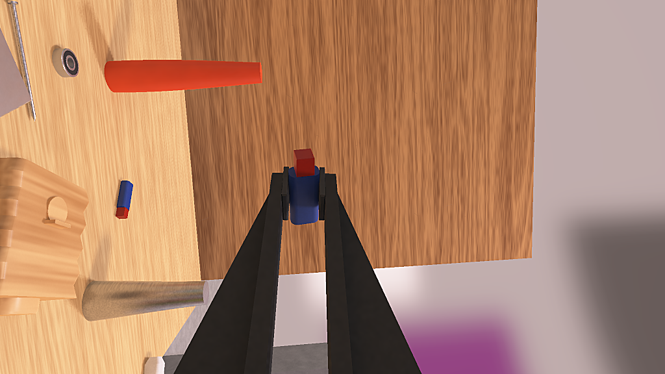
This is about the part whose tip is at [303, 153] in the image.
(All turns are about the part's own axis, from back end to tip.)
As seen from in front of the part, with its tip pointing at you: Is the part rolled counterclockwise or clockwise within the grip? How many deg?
12° counterclockwise
